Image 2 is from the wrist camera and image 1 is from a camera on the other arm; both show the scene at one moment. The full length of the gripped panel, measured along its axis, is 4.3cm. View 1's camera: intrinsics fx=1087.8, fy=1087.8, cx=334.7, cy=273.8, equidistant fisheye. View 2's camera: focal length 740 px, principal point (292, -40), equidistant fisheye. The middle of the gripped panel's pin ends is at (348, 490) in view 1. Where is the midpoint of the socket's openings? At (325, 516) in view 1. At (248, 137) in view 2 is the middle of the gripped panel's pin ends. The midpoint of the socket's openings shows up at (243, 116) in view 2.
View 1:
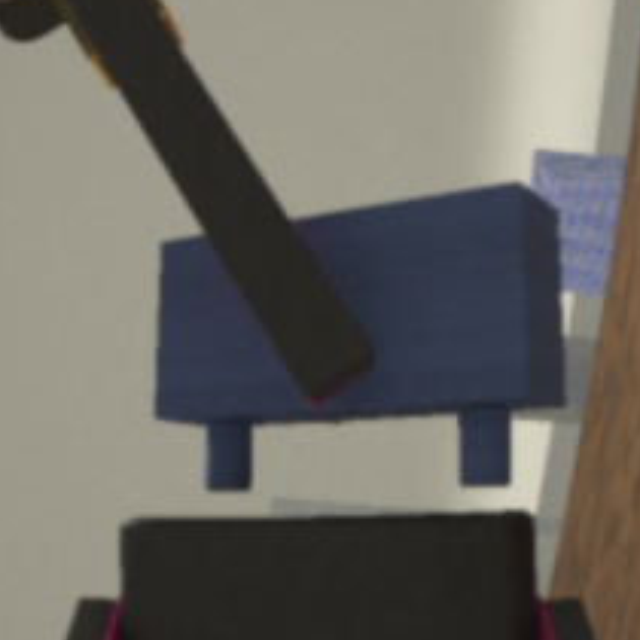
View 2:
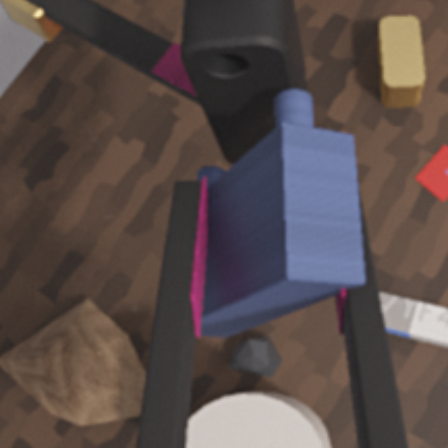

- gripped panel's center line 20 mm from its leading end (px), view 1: (348, 364)
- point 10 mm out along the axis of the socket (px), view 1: (324, 452)
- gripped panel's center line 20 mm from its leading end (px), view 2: (249, 216)
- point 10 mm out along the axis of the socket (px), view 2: (243, 154)
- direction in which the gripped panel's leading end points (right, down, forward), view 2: [-0.04, -0.79, 0.62]
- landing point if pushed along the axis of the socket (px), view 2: (248, 123)
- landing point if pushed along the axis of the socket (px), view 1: (348, 515)
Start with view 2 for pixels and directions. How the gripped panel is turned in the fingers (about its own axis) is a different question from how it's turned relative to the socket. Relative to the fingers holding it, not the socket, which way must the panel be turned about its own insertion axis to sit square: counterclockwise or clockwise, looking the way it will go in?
Counterclockwise
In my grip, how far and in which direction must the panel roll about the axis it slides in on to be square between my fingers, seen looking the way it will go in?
26° counterclockwise
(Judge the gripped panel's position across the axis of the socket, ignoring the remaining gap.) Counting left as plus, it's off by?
-1 mm
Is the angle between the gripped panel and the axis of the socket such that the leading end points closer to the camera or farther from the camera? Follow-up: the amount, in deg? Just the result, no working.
2 deg closer
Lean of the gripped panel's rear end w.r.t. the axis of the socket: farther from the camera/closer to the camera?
farther
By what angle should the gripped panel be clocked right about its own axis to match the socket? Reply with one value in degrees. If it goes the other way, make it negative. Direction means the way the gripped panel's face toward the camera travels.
-33
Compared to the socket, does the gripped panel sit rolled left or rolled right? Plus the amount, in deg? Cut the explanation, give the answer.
33 deg right
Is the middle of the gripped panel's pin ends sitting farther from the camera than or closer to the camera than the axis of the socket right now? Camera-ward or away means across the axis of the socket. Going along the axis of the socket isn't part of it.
farther
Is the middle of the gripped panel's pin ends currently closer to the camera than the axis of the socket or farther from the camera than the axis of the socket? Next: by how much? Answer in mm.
3 mm farther
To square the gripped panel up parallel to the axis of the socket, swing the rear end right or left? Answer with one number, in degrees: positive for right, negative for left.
0
